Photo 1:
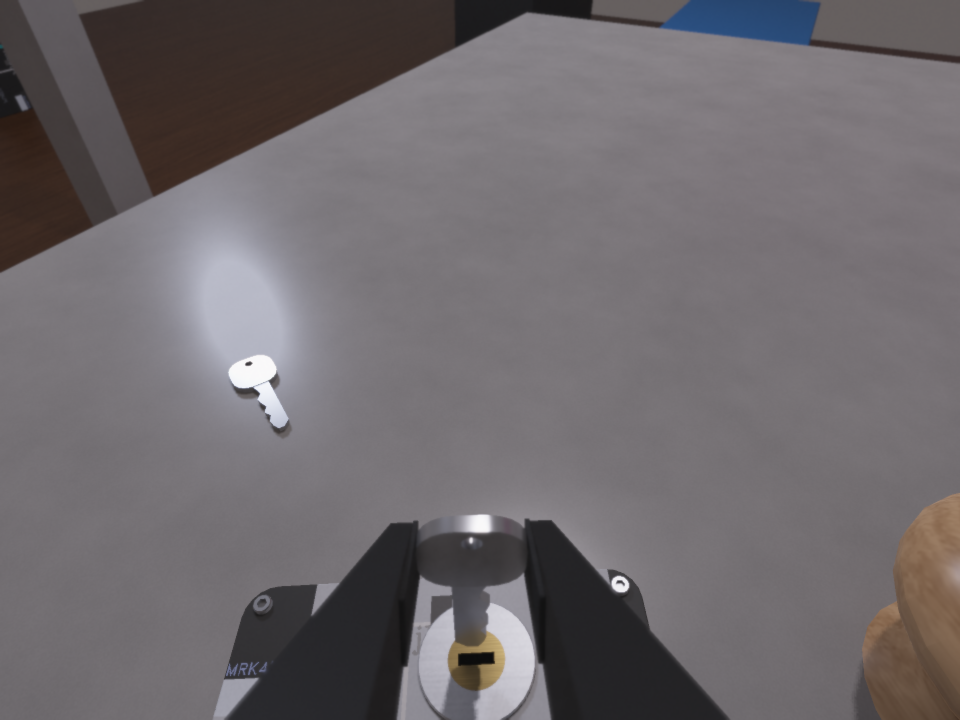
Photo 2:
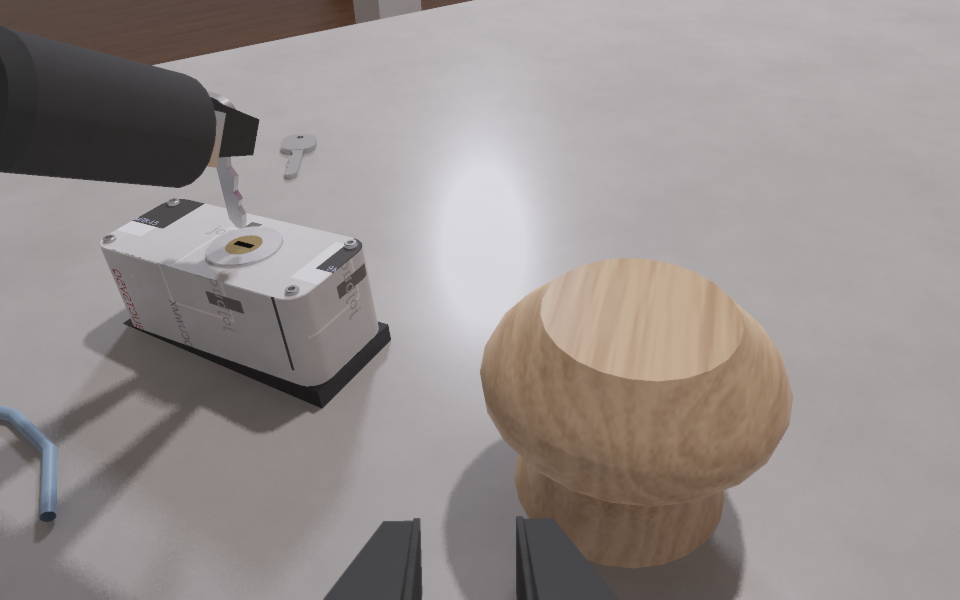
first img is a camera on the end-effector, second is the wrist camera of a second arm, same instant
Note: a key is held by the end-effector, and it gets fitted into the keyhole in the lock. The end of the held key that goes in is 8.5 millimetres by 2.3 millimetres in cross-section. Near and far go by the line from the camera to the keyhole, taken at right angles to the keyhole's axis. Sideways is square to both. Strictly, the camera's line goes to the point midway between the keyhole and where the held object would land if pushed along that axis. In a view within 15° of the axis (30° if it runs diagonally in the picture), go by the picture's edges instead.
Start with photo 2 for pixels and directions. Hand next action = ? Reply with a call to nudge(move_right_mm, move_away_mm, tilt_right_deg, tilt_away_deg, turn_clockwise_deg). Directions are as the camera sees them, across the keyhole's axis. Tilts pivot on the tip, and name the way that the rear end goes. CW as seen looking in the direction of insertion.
nudge(-0.9, -1.1, -3, 3, 0)
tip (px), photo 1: (472, 641)
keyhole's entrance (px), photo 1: (476, 658)
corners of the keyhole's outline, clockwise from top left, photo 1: (458, 653), (494, 651), (494, 664), (458, 665)
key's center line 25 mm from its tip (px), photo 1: (472, 594)
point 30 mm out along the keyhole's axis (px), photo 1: (466, 606)
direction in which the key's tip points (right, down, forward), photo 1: [0.00, 0.74, 0.68]
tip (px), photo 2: (241, 226)
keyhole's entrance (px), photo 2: (244, 244)
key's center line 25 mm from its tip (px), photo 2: (226, 168)
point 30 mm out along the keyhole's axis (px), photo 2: (223, 174)
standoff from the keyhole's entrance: 7.3 mm
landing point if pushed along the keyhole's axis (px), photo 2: (245, 242)
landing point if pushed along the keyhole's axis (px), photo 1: (475, 653)
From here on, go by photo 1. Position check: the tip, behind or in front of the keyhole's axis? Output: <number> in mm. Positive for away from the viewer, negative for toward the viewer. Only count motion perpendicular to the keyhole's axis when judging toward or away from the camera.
1.4
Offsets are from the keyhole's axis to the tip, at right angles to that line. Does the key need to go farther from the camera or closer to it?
Closer to the camera, by 1.4 mm.
